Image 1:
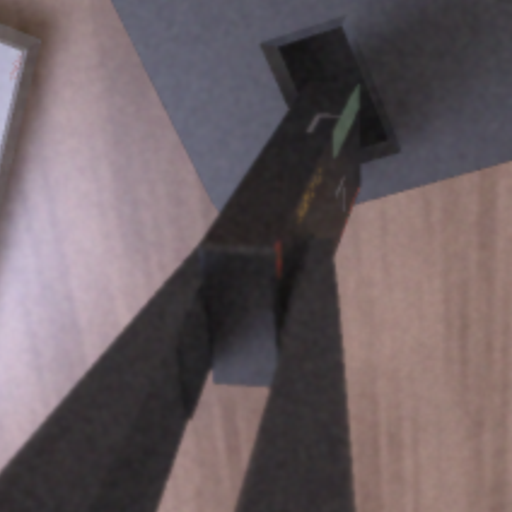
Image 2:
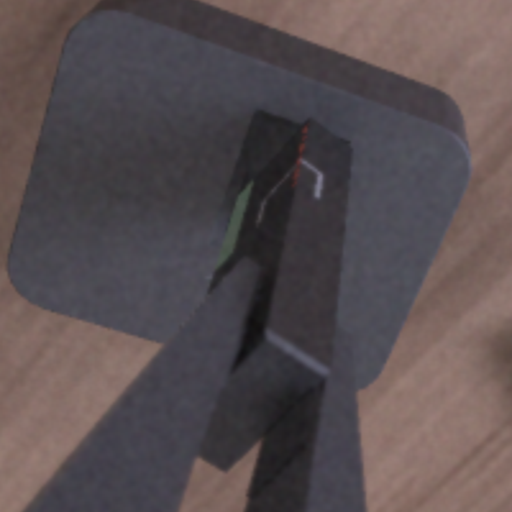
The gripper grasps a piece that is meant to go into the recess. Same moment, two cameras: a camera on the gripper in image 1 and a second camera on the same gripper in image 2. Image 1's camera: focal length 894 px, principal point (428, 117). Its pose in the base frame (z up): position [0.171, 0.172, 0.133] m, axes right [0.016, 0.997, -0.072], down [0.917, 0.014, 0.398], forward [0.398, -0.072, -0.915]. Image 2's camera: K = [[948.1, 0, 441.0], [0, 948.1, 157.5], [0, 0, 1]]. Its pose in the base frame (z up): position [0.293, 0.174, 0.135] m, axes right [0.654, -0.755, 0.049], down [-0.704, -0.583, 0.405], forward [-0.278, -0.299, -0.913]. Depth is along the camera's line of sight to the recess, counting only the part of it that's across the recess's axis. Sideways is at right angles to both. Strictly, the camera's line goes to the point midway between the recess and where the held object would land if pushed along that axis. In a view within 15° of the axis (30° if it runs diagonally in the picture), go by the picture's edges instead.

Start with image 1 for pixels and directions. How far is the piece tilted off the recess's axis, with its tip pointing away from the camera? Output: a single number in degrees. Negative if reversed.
1

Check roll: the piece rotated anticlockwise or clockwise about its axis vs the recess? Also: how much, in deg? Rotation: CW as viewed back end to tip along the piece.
Clockwise, 19°

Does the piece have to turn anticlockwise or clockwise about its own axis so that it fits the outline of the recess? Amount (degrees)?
Anticlockwise, 19°

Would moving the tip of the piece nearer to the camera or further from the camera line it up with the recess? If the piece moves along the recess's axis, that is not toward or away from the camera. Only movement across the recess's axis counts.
Nearer

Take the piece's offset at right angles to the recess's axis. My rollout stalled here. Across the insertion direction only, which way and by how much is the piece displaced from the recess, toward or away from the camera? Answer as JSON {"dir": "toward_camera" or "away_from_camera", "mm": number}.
{"dir": "away_from_camera", "mm": 5}

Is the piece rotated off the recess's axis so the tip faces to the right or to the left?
Right
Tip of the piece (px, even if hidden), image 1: (335, 132)
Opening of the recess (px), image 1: (332, 98)
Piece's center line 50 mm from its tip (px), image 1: (255, 293)
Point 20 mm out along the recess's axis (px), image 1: (309, 149)
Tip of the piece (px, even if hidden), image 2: (295, 171)
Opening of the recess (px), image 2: (277, 193)
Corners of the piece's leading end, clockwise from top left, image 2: (311, 119), (348, 147), (279, 221), (243, 195)
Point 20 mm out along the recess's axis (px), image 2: (262, 255)
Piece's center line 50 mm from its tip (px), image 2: (252, 373)
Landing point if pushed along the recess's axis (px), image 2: (295, 167)
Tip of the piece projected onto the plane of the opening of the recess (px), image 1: (337, 129)

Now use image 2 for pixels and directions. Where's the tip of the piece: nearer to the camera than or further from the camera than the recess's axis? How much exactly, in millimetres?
Nearer, 5 mm

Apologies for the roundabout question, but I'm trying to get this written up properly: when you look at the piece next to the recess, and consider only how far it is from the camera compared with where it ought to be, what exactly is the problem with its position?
It's too close to the camera
